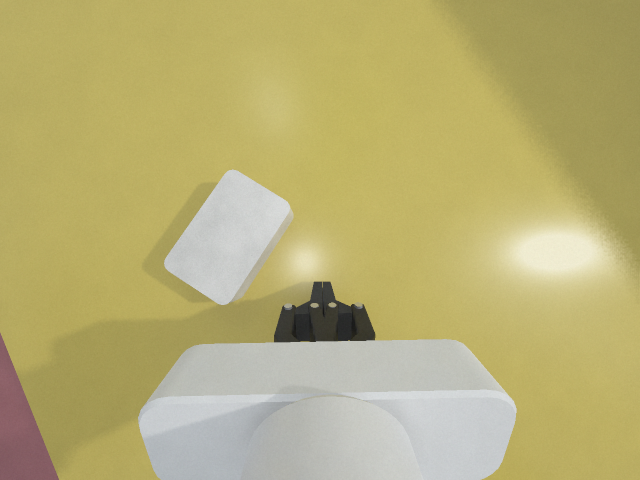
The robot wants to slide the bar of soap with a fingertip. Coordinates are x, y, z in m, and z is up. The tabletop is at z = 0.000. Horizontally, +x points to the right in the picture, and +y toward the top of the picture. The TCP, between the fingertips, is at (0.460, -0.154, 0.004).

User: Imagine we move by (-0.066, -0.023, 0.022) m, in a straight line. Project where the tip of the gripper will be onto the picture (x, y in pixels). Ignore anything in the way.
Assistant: (216, 334)

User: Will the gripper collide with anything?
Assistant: No.

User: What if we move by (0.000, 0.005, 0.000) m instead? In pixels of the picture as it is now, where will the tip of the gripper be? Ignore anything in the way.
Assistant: (322, 285)
